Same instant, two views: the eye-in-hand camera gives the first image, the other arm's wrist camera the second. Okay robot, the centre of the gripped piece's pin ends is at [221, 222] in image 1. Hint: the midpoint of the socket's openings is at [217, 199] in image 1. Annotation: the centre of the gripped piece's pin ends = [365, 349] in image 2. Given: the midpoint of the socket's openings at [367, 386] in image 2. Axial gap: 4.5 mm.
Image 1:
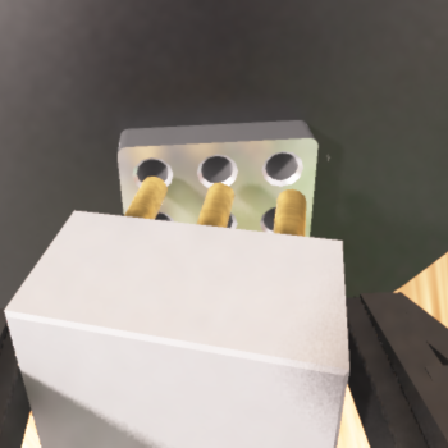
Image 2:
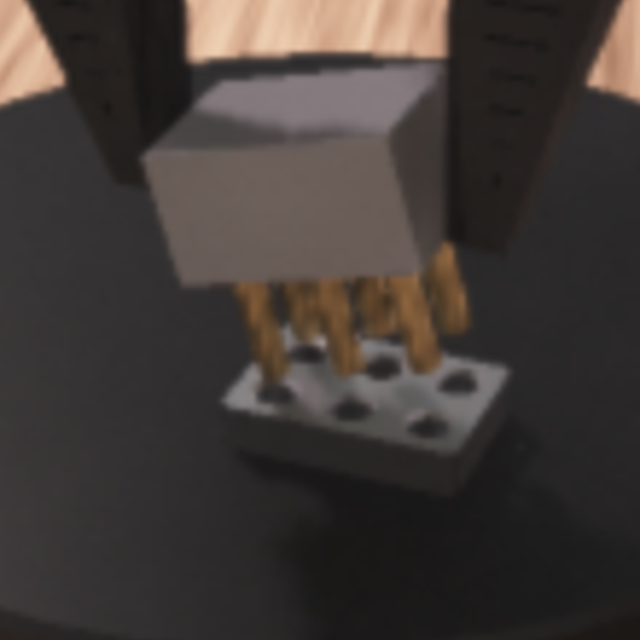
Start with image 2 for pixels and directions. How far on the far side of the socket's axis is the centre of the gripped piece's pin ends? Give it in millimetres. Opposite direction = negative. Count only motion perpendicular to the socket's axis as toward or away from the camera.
-0.3
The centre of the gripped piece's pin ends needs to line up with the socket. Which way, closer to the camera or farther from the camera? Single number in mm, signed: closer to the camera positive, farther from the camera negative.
-0.3
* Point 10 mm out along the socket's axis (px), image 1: [226, 250]
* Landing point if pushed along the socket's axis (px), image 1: [217, 200]
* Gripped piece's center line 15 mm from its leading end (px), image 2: [327, 211]
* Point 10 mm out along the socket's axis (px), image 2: [366, 299]
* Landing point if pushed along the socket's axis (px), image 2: [366, 388]
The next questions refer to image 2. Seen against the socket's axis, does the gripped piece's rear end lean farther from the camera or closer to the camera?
Farther
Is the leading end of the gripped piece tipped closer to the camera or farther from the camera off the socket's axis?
Closer
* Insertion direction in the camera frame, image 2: [-0.01, 0.85, 0.53]
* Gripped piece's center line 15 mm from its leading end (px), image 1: [195, 315]
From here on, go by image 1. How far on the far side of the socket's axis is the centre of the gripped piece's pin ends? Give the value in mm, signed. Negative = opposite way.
0.3
